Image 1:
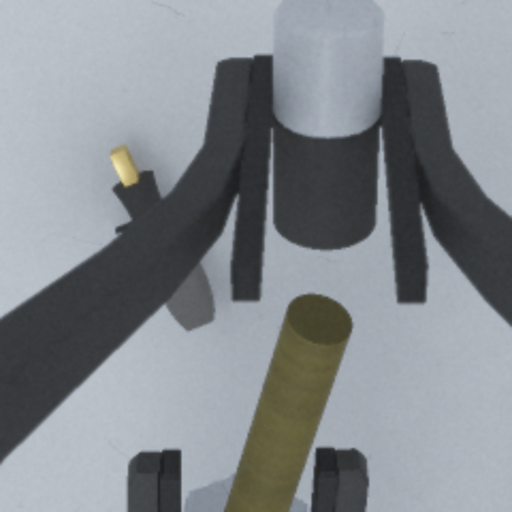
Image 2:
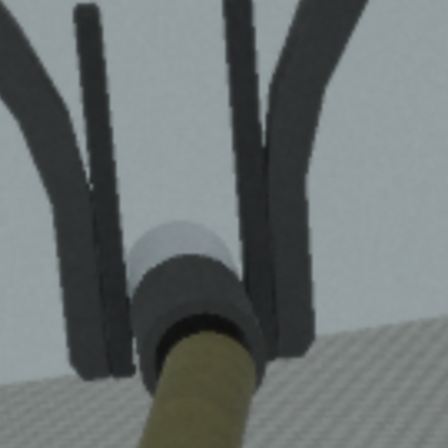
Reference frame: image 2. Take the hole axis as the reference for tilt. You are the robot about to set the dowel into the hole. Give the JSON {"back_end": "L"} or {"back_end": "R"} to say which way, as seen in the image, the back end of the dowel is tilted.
{"back_end": "L"}
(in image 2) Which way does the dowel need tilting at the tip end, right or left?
Left
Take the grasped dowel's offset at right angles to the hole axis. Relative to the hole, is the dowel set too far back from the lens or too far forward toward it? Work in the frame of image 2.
Too far forward toward the lens, 3.0 mm.
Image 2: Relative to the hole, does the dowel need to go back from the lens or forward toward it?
Back from the lens, 3.0 mm.
